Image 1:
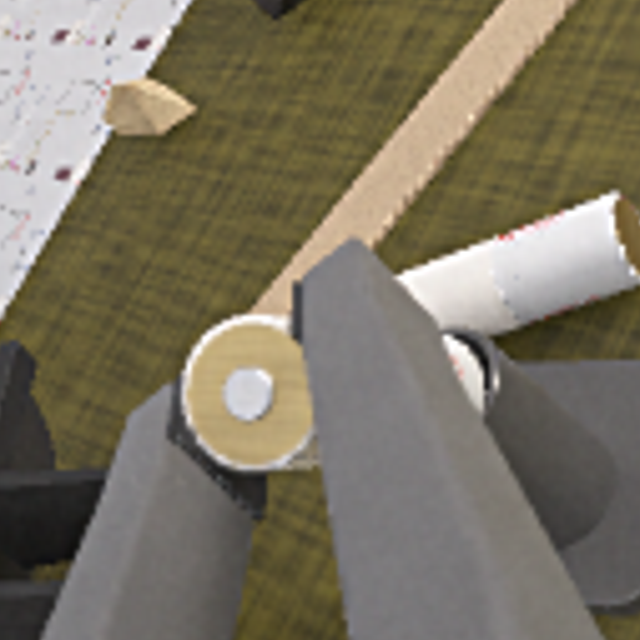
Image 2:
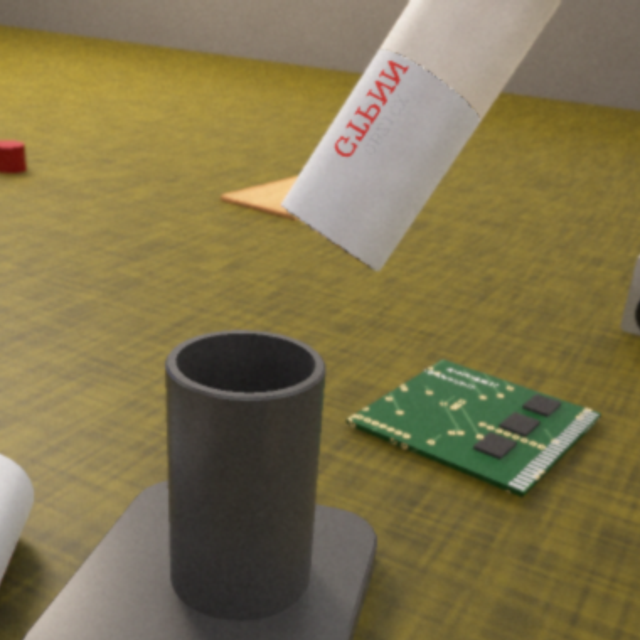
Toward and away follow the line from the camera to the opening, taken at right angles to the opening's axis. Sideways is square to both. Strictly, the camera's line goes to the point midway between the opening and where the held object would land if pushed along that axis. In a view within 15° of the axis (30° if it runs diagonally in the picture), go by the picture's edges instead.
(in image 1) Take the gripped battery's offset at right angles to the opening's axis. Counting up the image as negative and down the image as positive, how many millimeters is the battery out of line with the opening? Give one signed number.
+1 mm
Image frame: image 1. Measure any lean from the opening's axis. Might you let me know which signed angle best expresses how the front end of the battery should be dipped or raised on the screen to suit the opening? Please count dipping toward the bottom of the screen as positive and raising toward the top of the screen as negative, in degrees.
+11°
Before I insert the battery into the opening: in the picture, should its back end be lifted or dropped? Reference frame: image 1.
Lifted
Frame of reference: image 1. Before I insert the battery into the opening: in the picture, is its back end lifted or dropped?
Dropped
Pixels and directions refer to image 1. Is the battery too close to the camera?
Yes.
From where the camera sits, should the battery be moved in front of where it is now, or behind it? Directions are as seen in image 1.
behind
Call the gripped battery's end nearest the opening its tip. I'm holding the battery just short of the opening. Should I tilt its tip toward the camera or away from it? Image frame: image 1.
Toward the camera.
